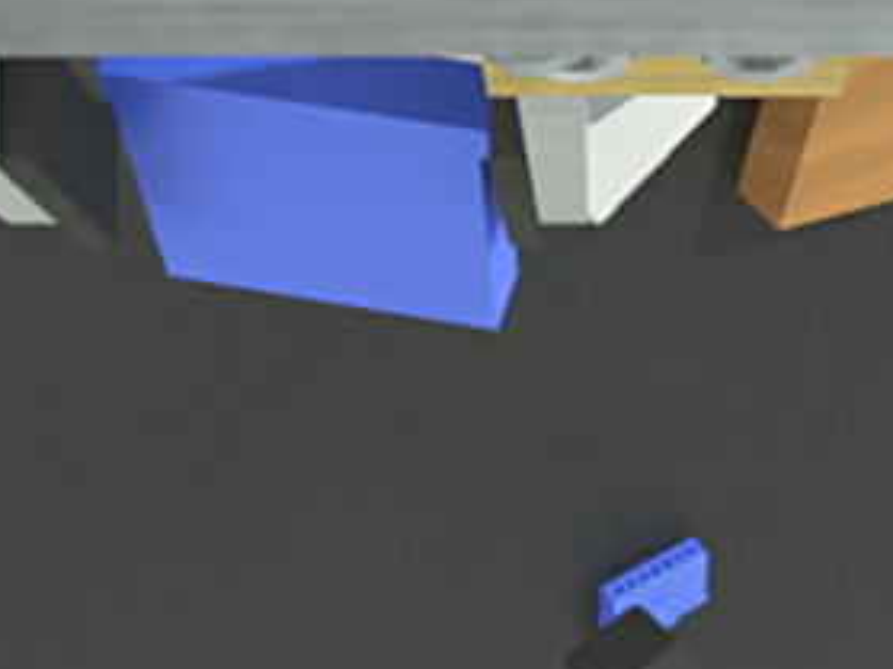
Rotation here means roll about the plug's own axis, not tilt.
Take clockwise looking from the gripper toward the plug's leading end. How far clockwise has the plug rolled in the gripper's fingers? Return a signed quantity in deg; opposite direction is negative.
13
